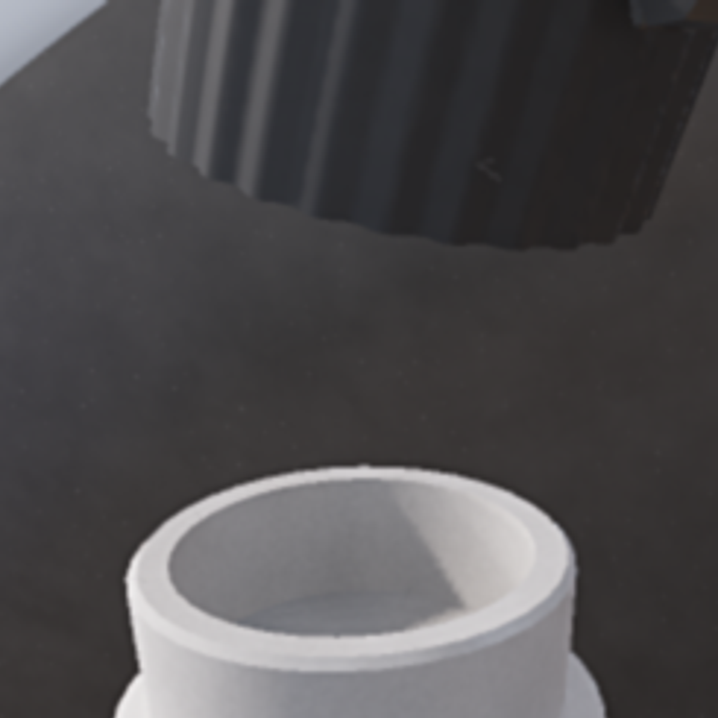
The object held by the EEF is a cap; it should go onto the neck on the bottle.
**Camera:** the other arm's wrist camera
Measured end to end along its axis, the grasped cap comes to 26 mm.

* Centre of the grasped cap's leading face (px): (406, 136)
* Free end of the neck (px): (350, 546)
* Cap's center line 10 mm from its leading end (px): (430, 38)
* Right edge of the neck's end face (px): (564, 543)
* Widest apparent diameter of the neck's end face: 430 px
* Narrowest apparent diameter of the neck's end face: 186 px
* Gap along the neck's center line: 0.0370 m
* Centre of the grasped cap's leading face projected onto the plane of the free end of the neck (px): (410, 494)
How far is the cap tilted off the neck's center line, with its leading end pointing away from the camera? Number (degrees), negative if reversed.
15
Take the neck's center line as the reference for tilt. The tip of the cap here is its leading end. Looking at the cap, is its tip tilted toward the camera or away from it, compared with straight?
away
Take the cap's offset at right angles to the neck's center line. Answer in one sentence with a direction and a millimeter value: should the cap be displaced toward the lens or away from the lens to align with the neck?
It should be displaced 12.2 mm toward the lens.
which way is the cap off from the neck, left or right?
right
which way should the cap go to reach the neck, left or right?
left
